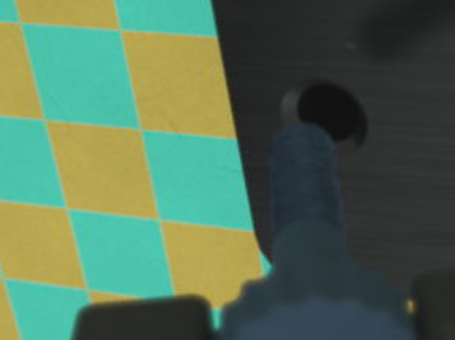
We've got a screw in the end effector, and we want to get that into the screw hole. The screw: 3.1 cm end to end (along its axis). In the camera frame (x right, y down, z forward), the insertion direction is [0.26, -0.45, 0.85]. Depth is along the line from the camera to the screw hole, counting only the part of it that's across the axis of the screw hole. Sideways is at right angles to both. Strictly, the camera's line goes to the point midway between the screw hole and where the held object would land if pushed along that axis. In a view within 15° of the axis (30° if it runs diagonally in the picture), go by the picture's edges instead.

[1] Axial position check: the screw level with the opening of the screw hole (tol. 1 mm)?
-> No

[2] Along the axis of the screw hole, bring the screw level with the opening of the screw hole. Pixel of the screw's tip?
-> (342, 89)

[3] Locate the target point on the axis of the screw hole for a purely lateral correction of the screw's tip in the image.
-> (282, 180)

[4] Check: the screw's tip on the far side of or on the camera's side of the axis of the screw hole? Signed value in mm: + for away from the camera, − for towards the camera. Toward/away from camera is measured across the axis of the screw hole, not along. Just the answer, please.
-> -4.4

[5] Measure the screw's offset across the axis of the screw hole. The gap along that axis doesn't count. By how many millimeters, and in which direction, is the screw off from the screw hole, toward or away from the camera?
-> 4.4 mm toward the camera

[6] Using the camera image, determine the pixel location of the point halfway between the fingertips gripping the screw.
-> (315, 329)

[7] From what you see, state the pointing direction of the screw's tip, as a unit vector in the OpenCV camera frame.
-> [-0.14, -0.43, 0.89]

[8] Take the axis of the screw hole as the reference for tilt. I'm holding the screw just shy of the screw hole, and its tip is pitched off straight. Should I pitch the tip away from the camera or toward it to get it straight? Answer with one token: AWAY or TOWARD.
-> TOWARD

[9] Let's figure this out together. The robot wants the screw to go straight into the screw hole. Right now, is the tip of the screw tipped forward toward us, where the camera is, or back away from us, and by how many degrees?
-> Back away from us, 14 degrees.

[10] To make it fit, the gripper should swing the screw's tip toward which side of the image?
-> Right

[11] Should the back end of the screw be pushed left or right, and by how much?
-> Left, 18°

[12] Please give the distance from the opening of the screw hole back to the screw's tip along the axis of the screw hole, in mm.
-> 11.6 mm

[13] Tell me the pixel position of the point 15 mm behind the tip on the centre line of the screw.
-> (309, 244)

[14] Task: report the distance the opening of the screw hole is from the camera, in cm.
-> 11.1 cm

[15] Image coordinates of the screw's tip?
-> (302, 149)

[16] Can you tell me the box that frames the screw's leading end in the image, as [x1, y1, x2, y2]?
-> [270, 121, 333, 176]

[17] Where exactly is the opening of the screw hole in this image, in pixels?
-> (324, 119)

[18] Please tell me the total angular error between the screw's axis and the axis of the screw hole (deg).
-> 23 degrees
